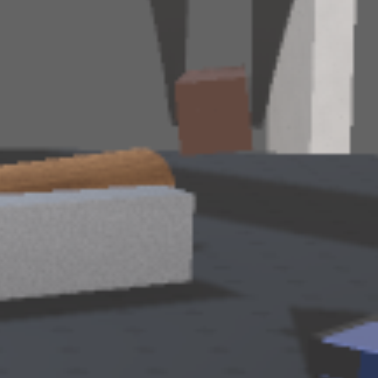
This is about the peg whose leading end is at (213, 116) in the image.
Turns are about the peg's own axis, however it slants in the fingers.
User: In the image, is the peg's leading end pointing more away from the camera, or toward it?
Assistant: toward
